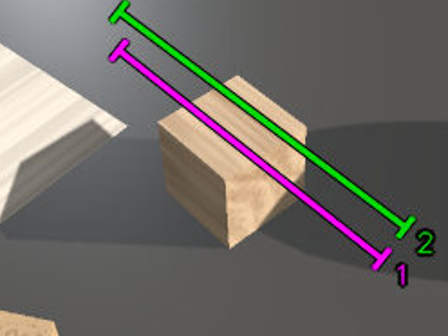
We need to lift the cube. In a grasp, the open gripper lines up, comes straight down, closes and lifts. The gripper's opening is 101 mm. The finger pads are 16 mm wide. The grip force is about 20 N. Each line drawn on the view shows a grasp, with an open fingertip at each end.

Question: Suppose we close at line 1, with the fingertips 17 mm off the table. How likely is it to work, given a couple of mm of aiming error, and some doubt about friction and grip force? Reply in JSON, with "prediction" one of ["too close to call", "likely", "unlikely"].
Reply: {"prediction": "likely"}
